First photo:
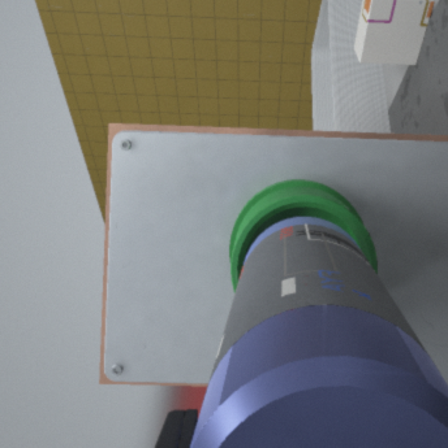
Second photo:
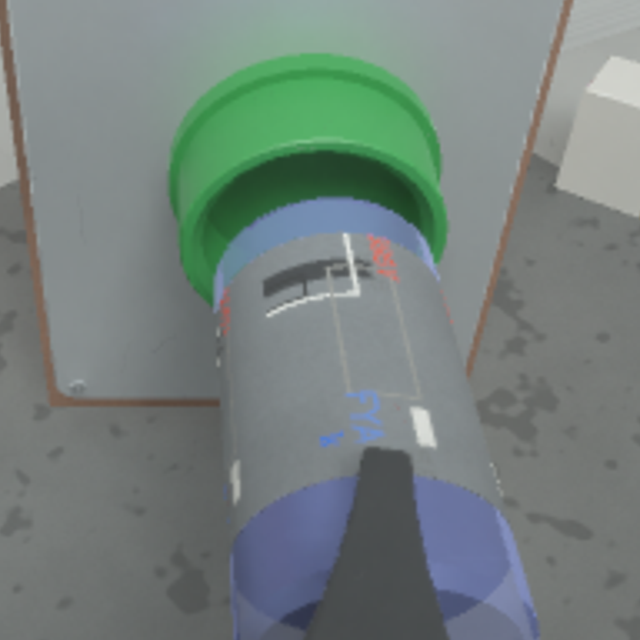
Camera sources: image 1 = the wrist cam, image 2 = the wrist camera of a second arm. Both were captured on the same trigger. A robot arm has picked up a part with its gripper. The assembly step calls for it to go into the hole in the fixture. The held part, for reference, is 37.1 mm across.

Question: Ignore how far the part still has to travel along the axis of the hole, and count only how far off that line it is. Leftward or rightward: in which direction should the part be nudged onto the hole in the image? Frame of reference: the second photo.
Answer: Leftward

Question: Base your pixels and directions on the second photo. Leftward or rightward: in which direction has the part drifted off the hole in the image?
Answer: Rightward

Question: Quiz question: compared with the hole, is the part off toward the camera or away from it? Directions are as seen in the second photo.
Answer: Toward it

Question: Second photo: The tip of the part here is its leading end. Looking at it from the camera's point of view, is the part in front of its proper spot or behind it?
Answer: front

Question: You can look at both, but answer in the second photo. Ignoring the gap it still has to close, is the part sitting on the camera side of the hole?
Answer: Yes

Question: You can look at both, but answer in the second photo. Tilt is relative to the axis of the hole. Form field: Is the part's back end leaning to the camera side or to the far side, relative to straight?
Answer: The back end leans 3° to the camera side.

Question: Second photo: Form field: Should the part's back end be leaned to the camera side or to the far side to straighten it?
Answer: The back end should be leaned 3° to the far side.
